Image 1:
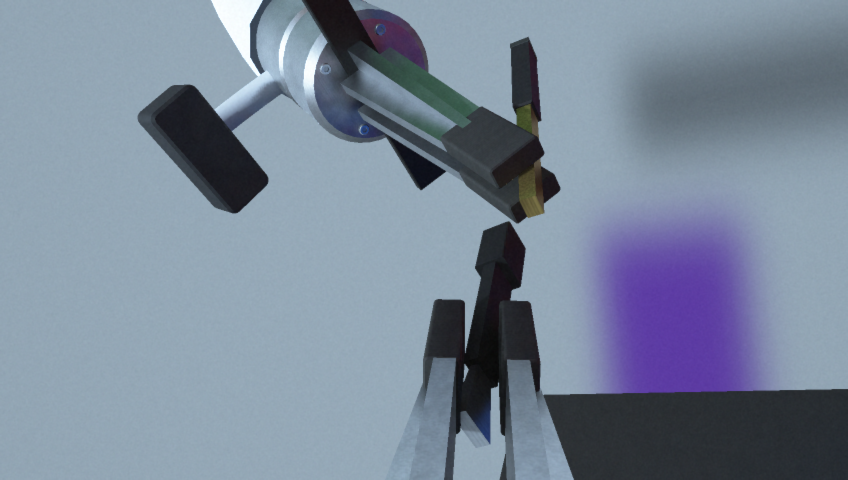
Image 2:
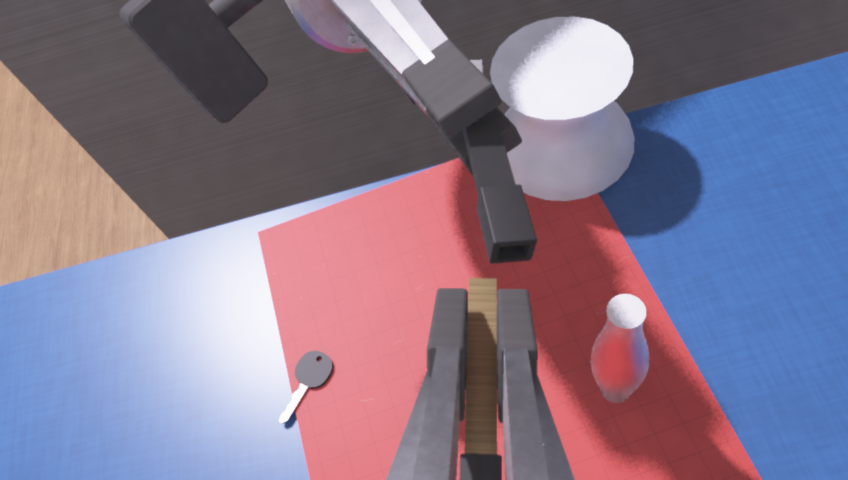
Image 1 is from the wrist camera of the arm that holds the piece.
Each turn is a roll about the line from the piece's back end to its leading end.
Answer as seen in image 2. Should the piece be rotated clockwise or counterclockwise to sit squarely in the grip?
counterclockwise
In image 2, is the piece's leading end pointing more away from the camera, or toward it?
toward
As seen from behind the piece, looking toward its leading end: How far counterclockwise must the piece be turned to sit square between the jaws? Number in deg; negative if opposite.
-29
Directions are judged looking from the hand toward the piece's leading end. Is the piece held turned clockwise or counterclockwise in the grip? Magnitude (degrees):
counterclockwise, 29°
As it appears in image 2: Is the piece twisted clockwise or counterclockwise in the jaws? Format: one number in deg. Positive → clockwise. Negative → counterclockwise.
29
